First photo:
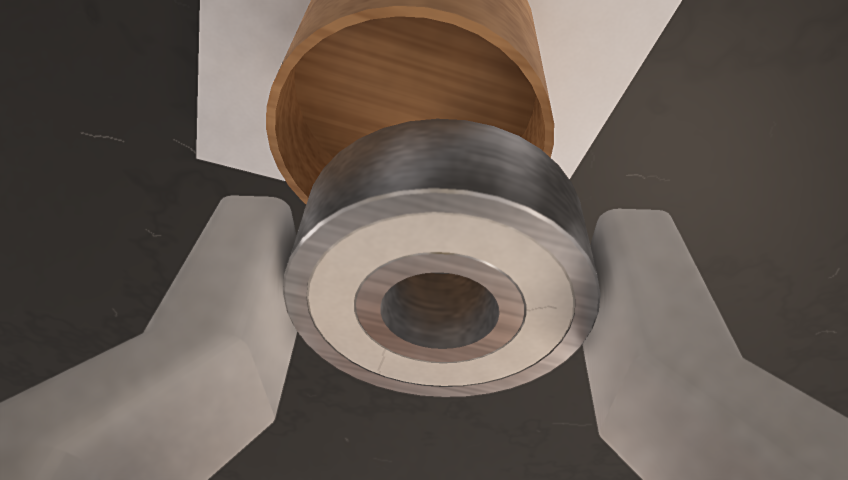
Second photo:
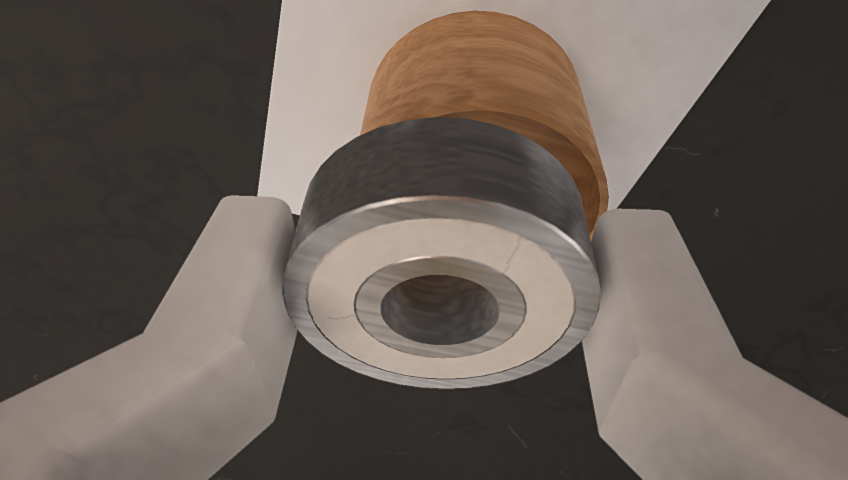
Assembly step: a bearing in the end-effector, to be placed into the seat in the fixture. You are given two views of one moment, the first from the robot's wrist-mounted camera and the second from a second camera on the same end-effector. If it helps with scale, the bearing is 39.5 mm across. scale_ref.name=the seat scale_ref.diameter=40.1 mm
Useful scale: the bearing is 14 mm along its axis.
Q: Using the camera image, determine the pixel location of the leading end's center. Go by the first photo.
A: (442, 238)
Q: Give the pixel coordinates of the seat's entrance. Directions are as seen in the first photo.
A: (409, 146)
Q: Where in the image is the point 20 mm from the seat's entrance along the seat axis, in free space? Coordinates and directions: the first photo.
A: (398, 242)
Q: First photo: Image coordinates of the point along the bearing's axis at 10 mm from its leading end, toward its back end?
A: (440, 290)
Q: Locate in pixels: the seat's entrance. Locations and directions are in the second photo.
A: (475, 214)
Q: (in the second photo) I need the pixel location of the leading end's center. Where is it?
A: (442, 232)
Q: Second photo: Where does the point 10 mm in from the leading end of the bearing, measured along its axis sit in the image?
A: (440, 288)
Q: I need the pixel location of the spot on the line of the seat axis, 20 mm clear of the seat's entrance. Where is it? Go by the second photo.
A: (478, 311)
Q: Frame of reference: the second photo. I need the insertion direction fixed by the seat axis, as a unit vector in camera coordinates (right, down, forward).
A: [0.04, -0.70, 0.71]
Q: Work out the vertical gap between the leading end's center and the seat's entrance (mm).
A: 11.9
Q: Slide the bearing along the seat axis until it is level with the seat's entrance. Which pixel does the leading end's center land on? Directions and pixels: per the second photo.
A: (444, 179)
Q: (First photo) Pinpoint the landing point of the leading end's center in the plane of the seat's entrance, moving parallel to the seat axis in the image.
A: (444, 185)
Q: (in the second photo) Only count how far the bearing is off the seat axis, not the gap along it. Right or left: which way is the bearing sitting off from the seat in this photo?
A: left
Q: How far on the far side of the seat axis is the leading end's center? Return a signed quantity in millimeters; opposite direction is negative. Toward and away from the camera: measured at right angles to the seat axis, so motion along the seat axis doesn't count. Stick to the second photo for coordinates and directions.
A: -7.4
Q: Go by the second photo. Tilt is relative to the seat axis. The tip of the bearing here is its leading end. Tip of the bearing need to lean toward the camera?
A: No
